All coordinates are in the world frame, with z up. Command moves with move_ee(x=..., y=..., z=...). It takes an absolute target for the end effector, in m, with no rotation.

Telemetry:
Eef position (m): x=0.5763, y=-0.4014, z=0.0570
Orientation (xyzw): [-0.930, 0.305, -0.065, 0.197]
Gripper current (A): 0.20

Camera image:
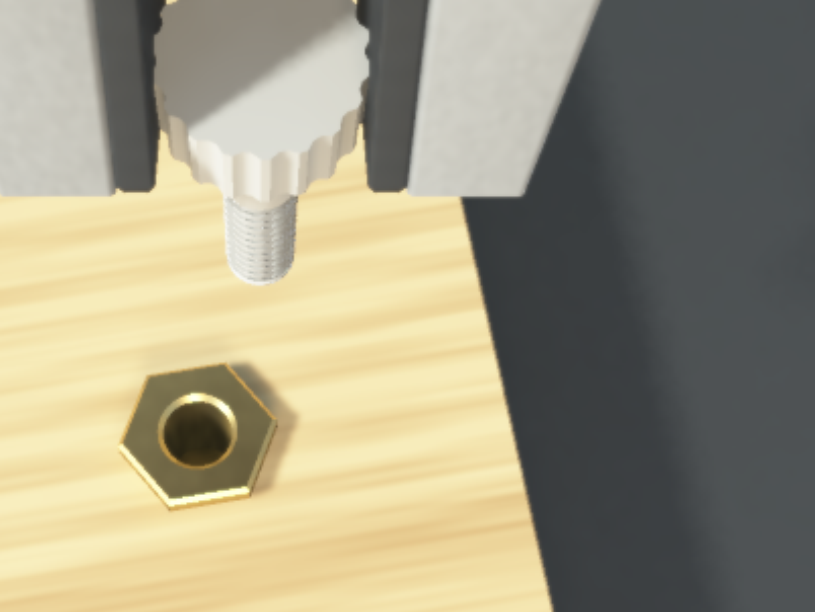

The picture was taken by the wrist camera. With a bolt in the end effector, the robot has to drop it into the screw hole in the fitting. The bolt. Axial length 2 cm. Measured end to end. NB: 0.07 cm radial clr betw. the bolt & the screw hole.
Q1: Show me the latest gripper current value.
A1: 0.20 A
